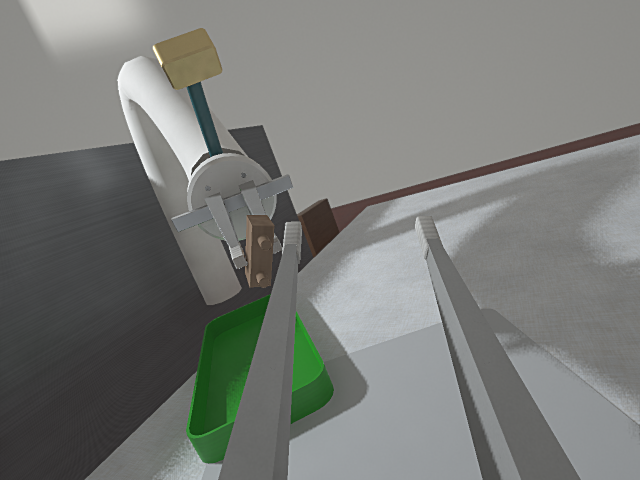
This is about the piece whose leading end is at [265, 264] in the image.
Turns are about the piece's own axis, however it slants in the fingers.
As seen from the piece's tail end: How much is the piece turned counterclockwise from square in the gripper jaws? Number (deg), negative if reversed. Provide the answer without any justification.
23
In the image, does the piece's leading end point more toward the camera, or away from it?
Toward
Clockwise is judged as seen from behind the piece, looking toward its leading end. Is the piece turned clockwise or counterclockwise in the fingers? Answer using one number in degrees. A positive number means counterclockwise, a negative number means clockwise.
23
